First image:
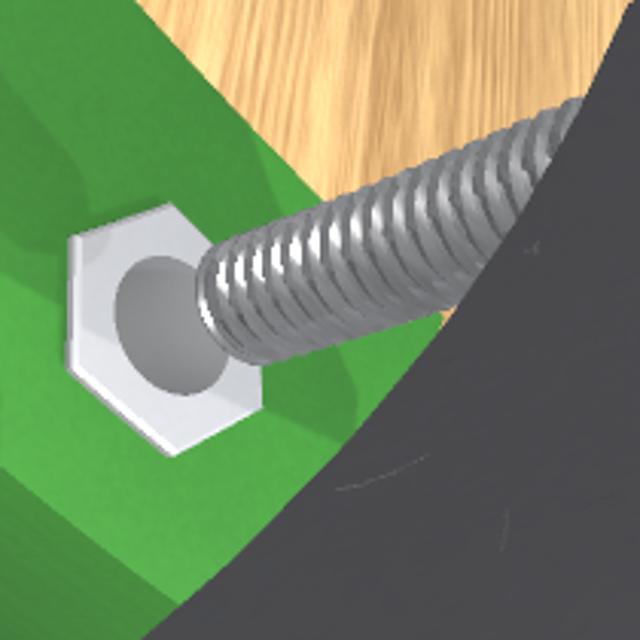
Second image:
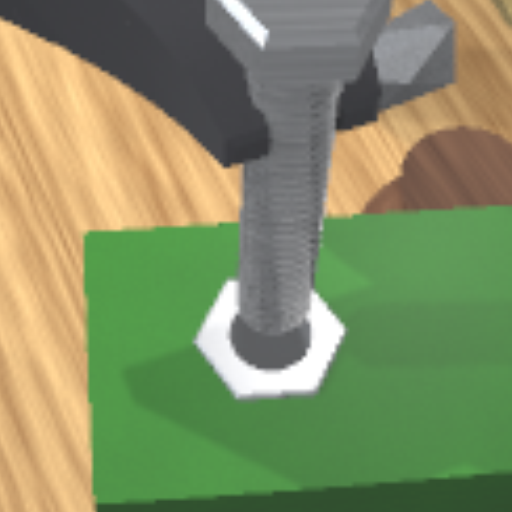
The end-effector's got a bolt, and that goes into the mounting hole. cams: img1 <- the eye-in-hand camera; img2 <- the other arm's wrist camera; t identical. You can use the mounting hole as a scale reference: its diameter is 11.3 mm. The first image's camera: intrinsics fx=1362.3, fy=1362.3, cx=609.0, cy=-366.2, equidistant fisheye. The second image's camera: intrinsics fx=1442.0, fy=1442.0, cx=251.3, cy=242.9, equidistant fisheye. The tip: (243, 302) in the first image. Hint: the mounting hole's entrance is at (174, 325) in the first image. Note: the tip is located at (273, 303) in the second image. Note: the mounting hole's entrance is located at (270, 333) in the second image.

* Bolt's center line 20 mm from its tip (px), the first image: (445, 232)
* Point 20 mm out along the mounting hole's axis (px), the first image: (354, 267)
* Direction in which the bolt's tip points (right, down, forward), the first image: [-0.79, 0.50, 0.35]
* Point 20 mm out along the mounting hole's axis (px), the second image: (276, 259)
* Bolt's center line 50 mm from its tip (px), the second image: (294, 68)
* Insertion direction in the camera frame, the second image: [-0.02, 0.51, 0.86]
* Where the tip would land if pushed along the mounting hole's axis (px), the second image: (271, 333)
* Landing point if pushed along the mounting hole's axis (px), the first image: (172, 324)
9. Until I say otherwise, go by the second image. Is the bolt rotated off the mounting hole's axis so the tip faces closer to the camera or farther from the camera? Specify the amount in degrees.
0 degrees
